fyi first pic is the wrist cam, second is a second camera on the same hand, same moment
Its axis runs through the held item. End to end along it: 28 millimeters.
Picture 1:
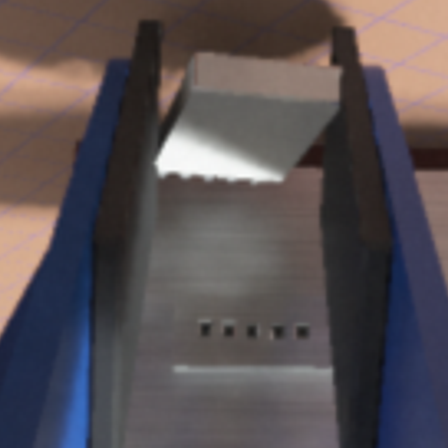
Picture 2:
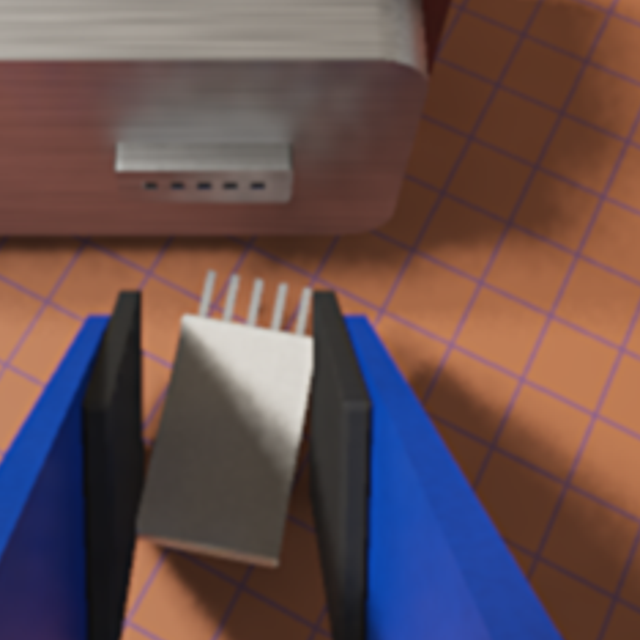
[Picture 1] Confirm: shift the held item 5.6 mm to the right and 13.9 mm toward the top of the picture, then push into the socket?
No. That move goes the wrong way. Tilt the held item's back end 11° to the left, pivoting on its tip. Move the held item 5.6 mm to the right and 13.9 mm toward the bottom of the picture. Then guide it straight in.
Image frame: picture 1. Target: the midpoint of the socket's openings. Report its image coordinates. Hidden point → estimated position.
[253, 330]
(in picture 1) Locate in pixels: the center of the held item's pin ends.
[207, 175]
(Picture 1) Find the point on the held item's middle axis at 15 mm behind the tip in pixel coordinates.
[237, 127]
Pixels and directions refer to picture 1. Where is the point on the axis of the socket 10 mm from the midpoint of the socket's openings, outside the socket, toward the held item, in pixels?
[257, 308]
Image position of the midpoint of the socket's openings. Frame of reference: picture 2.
[204, 186]
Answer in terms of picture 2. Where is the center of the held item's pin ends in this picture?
[259, 281]
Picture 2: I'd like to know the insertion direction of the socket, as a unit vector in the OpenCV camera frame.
[0.00, -0.90, 0.44]
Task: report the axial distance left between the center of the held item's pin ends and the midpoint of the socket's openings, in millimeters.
4.0
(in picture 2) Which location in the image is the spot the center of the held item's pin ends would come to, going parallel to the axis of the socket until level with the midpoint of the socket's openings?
[259, 246]
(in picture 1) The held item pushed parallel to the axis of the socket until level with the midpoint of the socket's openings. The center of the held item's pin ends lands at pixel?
[207, 187]
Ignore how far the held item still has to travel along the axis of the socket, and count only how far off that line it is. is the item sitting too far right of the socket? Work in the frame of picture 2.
yes
